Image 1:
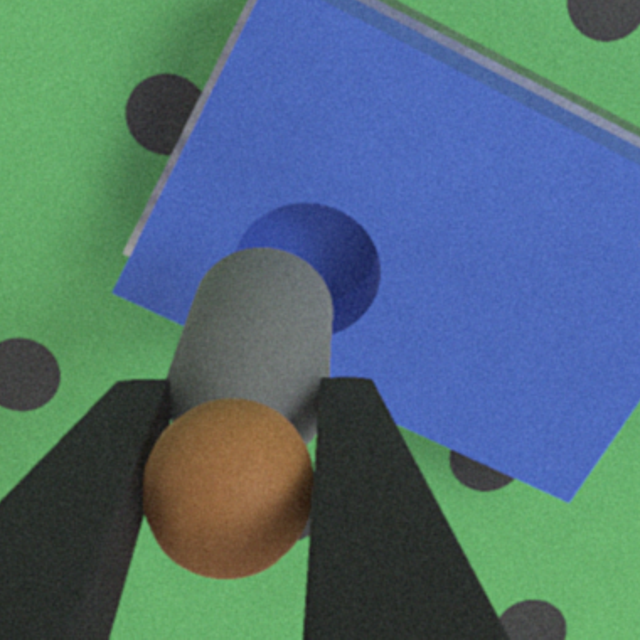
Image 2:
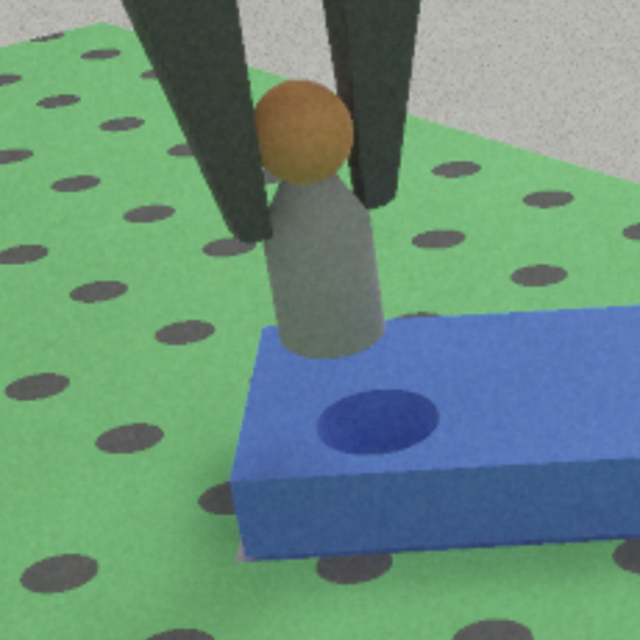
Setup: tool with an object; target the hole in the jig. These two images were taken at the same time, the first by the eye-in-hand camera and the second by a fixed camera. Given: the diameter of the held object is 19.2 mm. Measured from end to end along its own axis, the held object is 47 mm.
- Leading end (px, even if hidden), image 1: (263, 310)
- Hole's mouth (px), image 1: (306, 272)
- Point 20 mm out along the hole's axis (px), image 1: (300, 333)
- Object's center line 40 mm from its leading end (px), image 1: (227, 495)
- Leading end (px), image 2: (332, 334)
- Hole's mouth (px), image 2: (377, 421)
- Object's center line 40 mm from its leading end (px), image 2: (300, 124)
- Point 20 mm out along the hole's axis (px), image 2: (364, 327)
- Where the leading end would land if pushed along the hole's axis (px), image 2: (346, 422)
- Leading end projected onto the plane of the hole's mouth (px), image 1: (273, 254)
